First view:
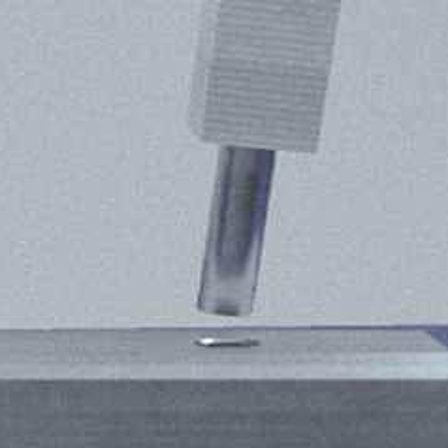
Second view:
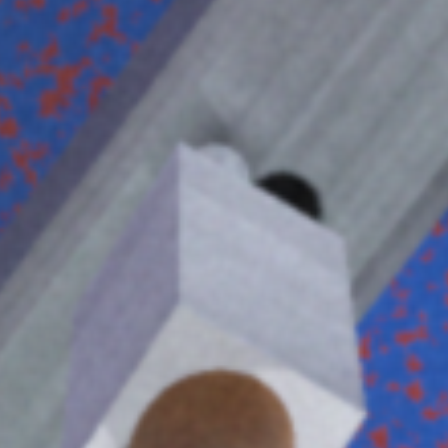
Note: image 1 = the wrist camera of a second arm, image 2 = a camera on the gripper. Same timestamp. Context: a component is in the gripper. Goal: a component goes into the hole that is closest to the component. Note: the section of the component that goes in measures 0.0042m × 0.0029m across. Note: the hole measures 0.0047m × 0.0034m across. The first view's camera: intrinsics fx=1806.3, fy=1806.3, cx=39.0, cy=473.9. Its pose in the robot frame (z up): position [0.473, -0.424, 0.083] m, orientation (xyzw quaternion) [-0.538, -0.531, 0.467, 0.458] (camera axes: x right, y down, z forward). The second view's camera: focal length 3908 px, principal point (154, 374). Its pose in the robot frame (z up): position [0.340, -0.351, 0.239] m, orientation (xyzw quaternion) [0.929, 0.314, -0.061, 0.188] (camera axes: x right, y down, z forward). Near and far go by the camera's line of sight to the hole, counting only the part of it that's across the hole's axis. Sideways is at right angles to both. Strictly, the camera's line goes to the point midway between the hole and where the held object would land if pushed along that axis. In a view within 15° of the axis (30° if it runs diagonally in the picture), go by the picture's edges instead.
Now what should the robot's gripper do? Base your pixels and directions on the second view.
Swing the component's back end 7 deg to the left and 5 deg away from the viewer, pivoting on its leading end. Turn it 3 deg clockwise, as seen from its back end. Move the component 3.4 mm to the right and 0.9 mm away from the viewer. Then push it straight in.
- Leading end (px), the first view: (224, 311)
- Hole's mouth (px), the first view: (226, 343)
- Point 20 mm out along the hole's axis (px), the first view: (233, 62)
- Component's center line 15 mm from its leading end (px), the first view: (253, 109)
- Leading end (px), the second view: (207, 187)
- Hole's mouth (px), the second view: (274, 222)
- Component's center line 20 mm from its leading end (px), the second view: (209, 326)
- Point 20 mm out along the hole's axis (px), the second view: (213, 378)
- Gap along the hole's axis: 1.8 mm
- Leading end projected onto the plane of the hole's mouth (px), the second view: (212, 174)
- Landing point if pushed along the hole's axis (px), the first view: (223, 335)
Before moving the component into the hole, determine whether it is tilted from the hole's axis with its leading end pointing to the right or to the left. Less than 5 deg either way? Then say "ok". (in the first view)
Left
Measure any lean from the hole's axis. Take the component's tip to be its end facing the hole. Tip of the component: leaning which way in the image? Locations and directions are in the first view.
Left
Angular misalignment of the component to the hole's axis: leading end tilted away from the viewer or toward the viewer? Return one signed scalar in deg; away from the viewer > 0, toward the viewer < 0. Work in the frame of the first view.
5
